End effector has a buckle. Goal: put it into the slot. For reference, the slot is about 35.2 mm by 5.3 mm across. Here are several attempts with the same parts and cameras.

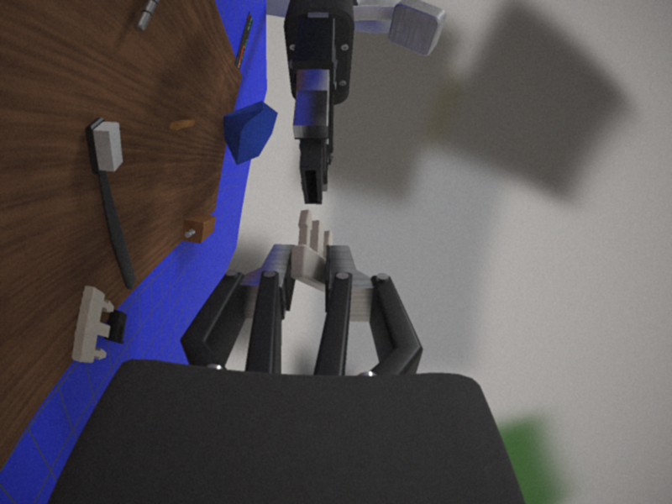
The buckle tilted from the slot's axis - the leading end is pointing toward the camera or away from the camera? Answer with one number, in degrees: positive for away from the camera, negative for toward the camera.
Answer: -0.1
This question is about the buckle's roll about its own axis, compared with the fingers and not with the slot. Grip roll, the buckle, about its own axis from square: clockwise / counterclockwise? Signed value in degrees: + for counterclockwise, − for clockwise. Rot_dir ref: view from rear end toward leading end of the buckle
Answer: 21.0
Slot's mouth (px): (311, 187)
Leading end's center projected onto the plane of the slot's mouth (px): (319, 188)
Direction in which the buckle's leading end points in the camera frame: [0.03, -0.96, 0.29]

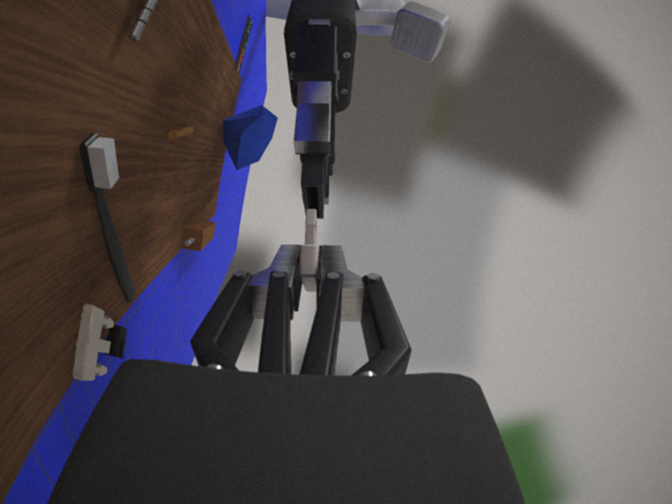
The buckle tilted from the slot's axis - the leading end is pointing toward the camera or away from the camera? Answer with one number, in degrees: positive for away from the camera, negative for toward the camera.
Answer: 0.0
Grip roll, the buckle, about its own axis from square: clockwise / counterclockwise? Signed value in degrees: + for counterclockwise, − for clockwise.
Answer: 0.0
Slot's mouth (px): (313, 203)
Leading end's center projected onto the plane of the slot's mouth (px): (313, 203)
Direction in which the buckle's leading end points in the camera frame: [0.01, -0.96, 0.29]

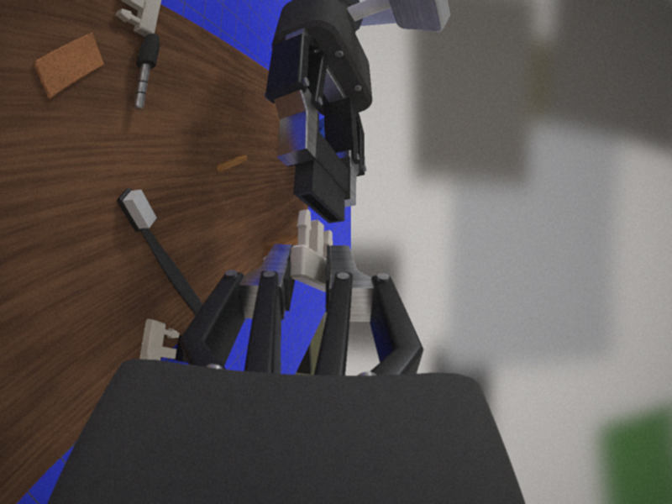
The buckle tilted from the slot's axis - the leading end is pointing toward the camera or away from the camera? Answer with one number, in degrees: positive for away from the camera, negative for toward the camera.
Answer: 0.0
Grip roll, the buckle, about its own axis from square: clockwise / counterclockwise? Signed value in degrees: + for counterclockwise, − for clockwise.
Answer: 22.1
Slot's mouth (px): (321, 209)
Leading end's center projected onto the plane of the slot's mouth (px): (317, 205)
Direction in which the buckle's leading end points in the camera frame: [0.01, -0.96, 0.29]

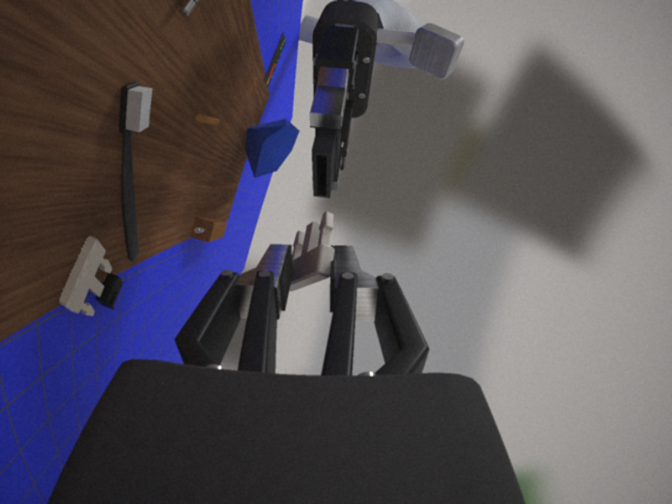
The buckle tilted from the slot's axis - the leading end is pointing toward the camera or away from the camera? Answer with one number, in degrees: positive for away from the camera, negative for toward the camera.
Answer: -1.0
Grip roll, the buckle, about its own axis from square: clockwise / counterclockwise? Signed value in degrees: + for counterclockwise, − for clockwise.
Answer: -31.9
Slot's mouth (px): (321, 177)
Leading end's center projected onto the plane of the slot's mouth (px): (321, 179)
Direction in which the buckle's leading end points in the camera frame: [0.13, -0.91, 0.40]

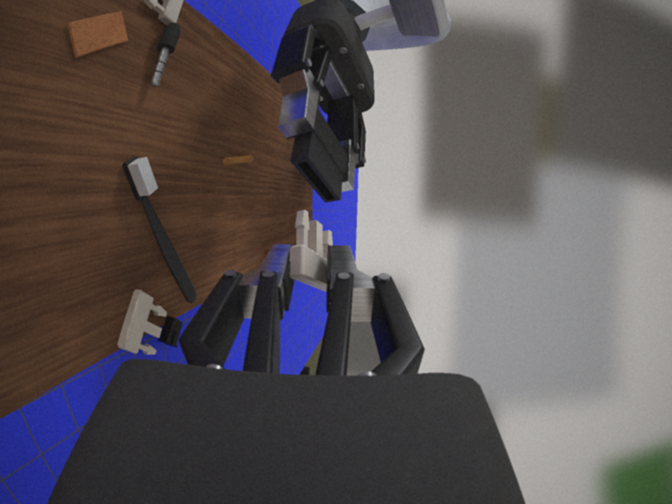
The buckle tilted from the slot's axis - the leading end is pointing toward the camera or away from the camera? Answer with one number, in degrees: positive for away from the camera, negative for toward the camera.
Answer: -5.2
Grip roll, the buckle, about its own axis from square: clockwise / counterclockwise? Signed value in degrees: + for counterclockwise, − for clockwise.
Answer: 24.1
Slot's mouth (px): (317, 182)
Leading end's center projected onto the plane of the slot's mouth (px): (319, 185)
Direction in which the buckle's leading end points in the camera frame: [-0.02, -0.95, 0.31]

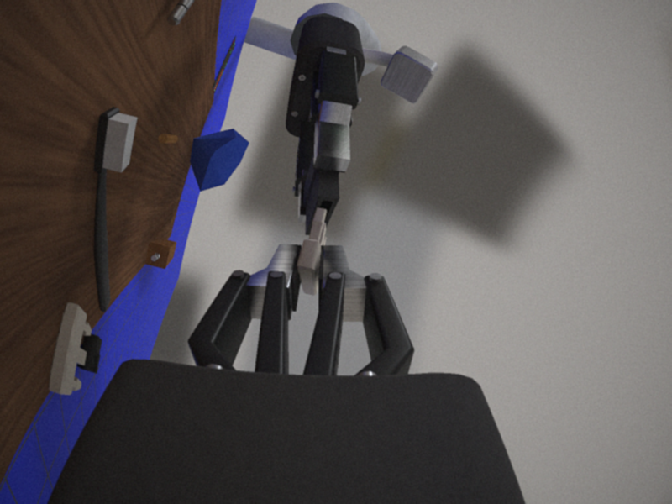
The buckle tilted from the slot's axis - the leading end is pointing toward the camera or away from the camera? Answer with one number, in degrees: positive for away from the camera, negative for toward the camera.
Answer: -0.6
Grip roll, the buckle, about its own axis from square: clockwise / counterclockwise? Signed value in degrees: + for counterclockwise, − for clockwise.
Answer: 0.1
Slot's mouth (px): (320, 219)
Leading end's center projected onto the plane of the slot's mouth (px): (321, 214)
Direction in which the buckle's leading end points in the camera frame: [0.20, -0.89, 0.40]

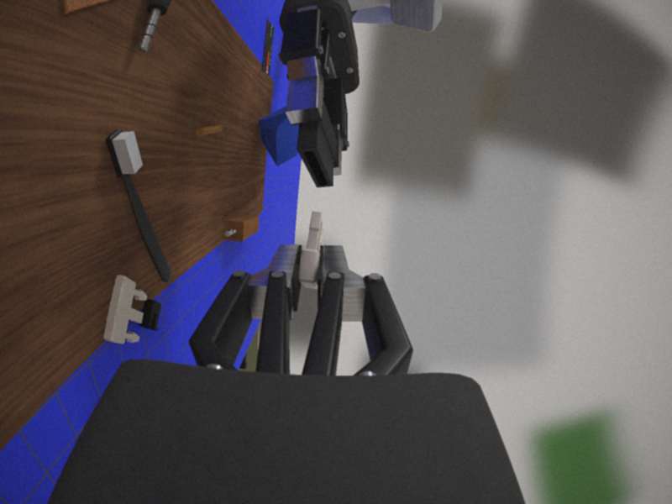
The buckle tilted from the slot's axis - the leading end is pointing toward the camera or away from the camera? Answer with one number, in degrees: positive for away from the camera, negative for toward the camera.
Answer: -6.5
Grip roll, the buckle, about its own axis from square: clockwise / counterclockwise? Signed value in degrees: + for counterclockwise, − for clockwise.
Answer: 0.4
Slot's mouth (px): (316, 169)
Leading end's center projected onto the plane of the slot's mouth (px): (320, 167)
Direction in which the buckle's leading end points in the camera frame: [0.13, -0.97, 0.19]
